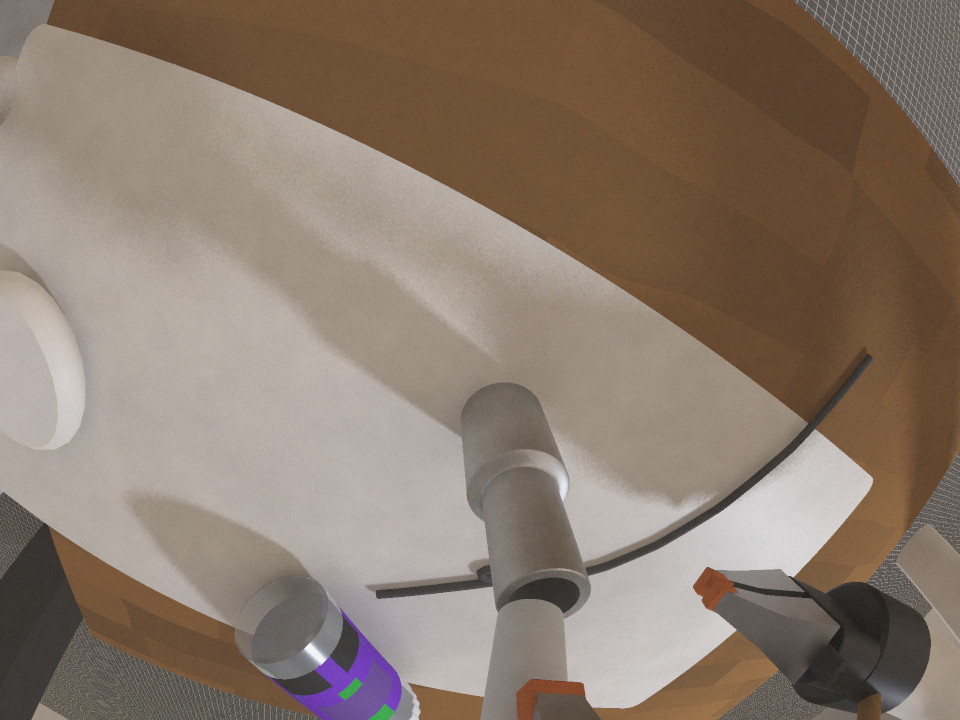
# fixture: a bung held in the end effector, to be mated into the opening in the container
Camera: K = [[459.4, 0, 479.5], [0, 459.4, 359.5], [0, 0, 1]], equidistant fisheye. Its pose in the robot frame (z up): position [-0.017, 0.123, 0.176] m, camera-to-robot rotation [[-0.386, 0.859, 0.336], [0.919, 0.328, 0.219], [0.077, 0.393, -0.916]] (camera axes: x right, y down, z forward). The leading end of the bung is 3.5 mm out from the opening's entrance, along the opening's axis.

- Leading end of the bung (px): (530, 618)
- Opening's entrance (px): (544, 600)
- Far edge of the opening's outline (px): (547, 619)
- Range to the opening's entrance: 13.2 cm
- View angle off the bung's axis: 54 degrees
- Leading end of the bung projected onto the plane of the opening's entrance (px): (528, 608)
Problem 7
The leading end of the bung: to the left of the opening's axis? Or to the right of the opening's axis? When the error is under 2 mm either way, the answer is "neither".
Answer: Left
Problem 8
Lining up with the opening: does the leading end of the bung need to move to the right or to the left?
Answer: Right
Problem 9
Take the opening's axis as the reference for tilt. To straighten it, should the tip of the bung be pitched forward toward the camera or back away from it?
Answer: The tip should be pitched forward toward the camera.
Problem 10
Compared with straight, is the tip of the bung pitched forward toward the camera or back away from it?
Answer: The tip is pitched back away from the camera.
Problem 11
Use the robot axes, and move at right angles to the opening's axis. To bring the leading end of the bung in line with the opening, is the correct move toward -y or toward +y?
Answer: +y
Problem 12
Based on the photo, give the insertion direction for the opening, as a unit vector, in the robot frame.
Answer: [0.00, 0.00, -1.00]
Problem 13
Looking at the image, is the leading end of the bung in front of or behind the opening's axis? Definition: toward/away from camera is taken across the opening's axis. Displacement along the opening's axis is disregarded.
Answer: Behind
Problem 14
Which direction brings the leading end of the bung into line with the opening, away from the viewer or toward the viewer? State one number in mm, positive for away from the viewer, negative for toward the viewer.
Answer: -2.5
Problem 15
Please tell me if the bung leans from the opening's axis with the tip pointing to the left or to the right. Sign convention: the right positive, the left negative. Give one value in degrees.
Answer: 10
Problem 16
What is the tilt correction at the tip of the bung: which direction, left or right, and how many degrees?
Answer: Left, 10°
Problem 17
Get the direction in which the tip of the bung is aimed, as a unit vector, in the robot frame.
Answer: [-0.05, 0.18, -0.98]
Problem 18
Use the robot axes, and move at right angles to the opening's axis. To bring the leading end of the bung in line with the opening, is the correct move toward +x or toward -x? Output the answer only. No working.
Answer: -x
